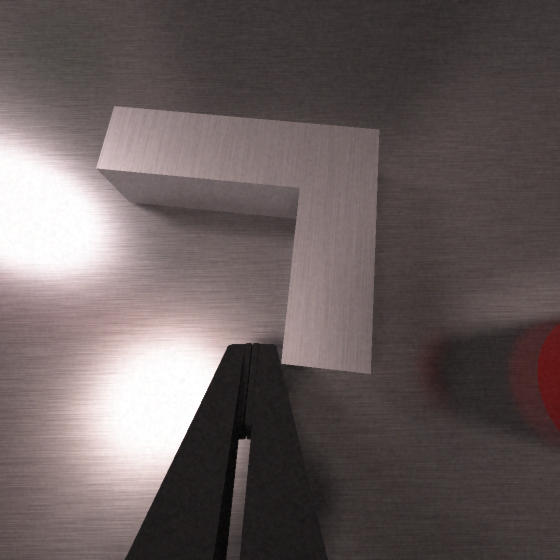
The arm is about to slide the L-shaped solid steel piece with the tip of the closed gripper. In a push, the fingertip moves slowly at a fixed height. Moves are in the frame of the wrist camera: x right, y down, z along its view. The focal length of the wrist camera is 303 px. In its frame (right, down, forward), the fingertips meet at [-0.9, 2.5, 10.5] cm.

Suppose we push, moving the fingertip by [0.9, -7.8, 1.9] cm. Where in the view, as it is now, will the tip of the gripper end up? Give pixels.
[279, 151]

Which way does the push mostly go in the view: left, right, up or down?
up

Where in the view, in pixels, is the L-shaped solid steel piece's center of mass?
[273, 208]

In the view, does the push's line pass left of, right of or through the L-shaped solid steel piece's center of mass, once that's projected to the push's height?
Through it

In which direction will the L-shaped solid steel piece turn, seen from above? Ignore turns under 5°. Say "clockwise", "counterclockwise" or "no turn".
no turn

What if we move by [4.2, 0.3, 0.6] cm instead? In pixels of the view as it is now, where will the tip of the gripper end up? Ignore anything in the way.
[368, 355]

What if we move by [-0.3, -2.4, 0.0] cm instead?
[245, 281]
